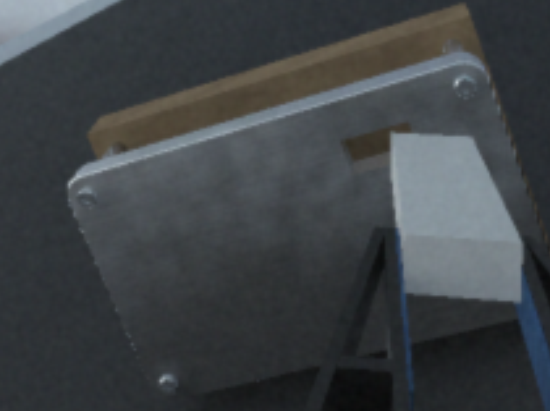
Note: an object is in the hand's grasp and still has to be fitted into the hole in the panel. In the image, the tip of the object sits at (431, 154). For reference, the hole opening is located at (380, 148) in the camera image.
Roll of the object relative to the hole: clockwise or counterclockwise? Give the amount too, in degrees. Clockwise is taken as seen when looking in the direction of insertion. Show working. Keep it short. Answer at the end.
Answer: Across its tip, its midline runs from (391, 152) to (471, 157)
Matched to the hole, that would run from (393, 166) to (469, 143)
So it's rolled about 20° clockwise
Answer: clockwise, 20°
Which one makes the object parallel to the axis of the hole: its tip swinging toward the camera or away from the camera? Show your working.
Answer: Tip at (431, 154)
30 mm back along its center line: (449, 220)
If it were straight, that would be at (449, 255)
The difference has a component of 33.5 px toward the camera
At about 5.9 px/mm, that's 33.5 / 5.9 = 5.7 mm
Its rear end leans asin(5.7 / 30) = 11° that way, so its tip points away from the camera
Answer: toward
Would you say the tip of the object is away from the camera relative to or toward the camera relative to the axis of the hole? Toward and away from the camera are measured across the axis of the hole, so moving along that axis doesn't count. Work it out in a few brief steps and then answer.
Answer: Tip at (431, 154), hole at (380, 148)
Gap along the axis ≈ 19.8 mm
Pushed straight in, it lands at (422, 108)
Its miss has a component of 36.7 px toward the camera
Scale that way ≈ 4.16 px/mm
Offset = 36.7 / 4.16 = 8.8 mm
Answer: toward
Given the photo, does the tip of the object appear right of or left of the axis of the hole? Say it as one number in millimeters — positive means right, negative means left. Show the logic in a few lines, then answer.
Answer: Tip at (431, 154), hole at (380, 148)
Gap along the axis ≈ 19.8 mm
Pushed straight in, it lands at (422, 108)
Its miss has a component of 46.8 px right
Scale that way ≈ 4.5 px/mm
Offset = 46.8 / 4.5 = 10.4 mm
Answer: 10.4
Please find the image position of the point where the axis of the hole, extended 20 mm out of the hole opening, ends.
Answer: (382, 199)
